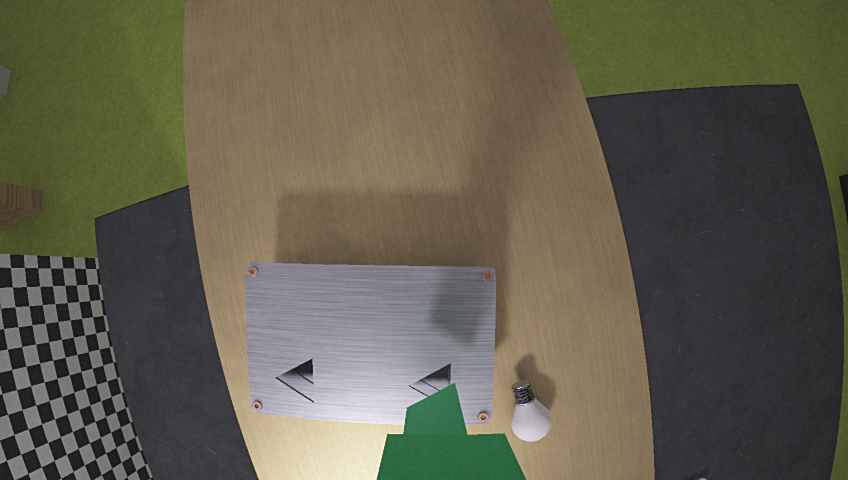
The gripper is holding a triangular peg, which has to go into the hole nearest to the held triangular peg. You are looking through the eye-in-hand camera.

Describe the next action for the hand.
It's lined up and straight, so slide it straight in.
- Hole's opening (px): [436, 386]
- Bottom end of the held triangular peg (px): [438, 407]
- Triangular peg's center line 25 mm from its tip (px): [440, 426]
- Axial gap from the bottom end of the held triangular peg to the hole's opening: 37.7 mm
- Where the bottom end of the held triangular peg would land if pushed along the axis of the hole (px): [436, 386]
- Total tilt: 0.0°
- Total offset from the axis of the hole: 0.2 mm
